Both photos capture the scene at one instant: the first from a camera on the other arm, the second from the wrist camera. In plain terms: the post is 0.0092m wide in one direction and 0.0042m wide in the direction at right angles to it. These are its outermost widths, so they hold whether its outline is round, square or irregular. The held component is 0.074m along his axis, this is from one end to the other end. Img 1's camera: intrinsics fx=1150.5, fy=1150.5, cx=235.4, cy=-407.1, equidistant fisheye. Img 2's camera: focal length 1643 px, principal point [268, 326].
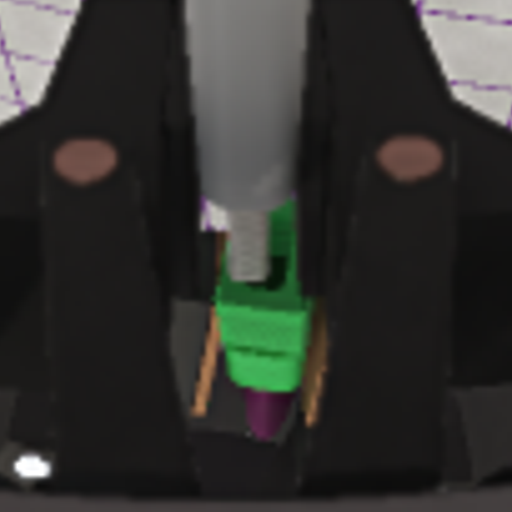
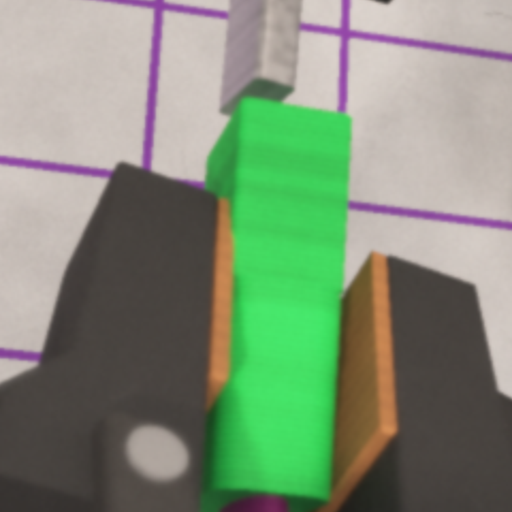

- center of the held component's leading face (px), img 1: [270, 251]
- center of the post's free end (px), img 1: [248, 245]
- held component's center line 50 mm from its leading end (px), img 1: [273, 361]
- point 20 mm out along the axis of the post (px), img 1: [248, 300]
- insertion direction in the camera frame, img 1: [-0.01, -0.81, -0.58]
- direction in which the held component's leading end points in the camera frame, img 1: [-0.03, -0.81, -0.59]
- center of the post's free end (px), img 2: [256, 100]
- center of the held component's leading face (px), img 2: [277, 136]
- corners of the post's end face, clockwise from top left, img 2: [215, 112], [256, 75], [298, 87], [255, 123]
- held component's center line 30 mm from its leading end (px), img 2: [256, 451]
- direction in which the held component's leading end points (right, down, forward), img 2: [0.06, -0.96, 0.29]
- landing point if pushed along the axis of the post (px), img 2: [279, 108]
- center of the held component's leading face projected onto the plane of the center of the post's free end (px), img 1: [270, 242]
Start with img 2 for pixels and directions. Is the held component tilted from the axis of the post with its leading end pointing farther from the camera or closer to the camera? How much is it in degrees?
closer, 1°
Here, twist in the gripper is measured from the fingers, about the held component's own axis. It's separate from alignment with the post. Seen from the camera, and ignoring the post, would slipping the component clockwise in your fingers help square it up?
Yes
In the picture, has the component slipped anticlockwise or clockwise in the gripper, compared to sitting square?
anticlockwise
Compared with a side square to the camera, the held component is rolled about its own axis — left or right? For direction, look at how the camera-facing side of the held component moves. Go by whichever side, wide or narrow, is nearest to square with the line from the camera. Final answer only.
right
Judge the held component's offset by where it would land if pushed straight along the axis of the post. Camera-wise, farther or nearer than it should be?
Farther
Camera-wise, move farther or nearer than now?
Nearer
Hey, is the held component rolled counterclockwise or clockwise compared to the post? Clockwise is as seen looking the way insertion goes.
counterclockwise
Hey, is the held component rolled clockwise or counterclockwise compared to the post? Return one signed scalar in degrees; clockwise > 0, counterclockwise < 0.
-11
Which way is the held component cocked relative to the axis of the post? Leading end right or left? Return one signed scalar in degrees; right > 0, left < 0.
-1
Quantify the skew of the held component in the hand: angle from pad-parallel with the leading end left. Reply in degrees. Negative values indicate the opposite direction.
9
